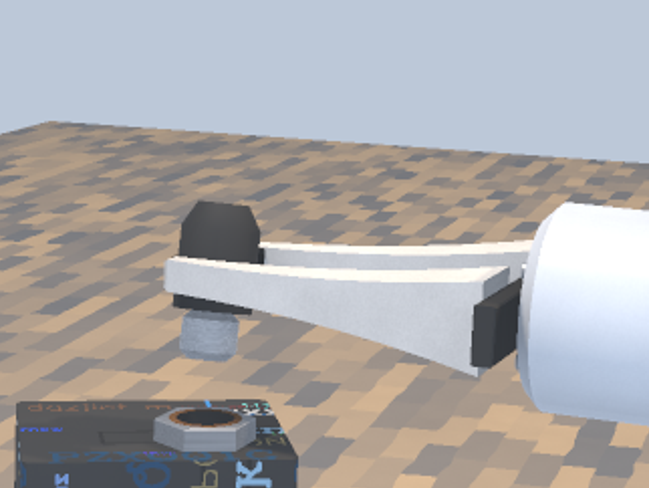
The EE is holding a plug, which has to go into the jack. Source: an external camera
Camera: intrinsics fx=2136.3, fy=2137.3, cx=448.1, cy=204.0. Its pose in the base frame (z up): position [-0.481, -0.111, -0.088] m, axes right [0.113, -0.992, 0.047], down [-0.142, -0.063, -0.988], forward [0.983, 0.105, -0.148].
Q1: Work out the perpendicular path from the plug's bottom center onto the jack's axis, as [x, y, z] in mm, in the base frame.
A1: [-5.1, -1.3, 0.0]
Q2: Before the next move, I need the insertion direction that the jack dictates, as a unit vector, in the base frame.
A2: [0.00, 0.00, -1.00]
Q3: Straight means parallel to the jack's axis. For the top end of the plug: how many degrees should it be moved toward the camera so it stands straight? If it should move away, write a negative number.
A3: +9°
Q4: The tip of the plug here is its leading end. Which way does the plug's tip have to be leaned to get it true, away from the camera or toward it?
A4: Away
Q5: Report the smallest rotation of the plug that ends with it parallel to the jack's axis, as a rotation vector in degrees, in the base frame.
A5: [-2, -10, 0]
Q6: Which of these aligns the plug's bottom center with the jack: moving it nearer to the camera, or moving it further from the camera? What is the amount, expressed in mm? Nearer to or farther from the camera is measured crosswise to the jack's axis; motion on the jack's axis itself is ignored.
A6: Unclear from this view: probably between 11.0 mm nearer and 1.0 mm nearer. I'd look again from closer, or from another side.
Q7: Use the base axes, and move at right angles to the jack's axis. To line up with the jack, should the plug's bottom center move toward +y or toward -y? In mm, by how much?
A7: -y, 1.3 mm
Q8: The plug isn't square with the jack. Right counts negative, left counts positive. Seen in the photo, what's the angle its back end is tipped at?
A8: -5°
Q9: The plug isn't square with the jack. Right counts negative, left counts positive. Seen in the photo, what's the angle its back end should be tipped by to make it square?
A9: 5°
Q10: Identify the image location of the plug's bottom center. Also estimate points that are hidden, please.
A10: (206, 359)
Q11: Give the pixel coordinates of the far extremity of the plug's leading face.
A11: (206, 358)
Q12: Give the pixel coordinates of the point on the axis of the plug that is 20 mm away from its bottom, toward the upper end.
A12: (214, 289)
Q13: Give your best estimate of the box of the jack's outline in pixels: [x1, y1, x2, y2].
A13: [176, 410, 234, 425]
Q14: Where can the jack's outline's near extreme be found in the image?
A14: (205, 425)
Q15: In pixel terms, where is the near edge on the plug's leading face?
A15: (206, 360)
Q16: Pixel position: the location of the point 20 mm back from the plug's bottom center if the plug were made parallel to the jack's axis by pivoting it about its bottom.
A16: (208, 290)
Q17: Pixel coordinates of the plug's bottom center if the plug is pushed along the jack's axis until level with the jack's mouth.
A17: (204, 413)
